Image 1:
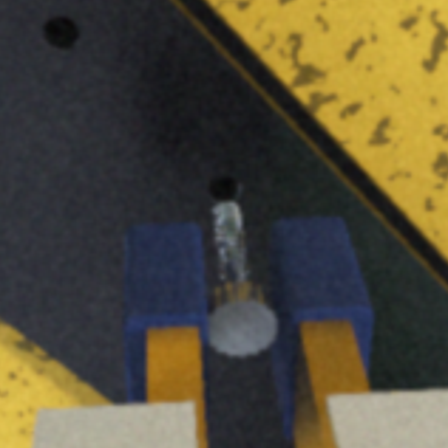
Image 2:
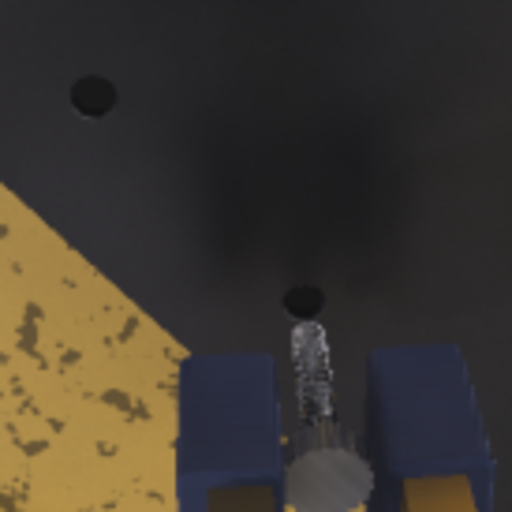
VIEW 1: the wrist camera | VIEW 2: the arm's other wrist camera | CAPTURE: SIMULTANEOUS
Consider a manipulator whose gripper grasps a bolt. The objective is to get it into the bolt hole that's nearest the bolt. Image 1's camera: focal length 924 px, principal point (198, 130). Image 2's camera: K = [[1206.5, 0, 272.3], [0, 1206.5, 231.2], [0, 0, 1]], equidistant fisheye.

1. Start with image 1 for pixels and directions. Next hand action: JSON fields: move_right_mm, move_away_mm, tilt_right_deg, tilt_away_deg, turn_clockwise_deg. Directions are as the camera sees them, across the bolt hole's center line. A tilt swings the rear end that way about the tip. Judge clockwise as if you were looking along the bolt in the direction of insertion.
{"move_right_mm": 0.0, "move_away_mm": 0.2, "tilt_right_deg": 0, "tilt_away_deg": 0, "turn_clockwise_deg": 0}
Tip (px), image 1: (226, 212)
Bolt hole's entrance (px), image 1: (223, 190)
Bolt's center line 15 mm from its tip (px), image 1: (234, 273)
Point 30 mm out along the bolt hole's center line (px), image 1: (239, 315)
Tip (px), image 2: (308, 335)
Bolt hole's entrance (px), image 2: (304, 303)
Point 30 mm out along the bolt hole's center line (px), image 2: (324, 464)
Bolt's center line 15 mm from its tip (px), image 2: (318, 414)
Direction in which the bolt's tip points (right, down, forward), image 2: [-0.05, -0.49, 0.87]
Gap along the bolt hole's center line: 6 mm
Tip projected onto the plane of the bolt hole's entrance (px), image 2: (304, 305)
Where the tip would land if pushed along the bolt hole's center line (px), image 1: (223, 189)
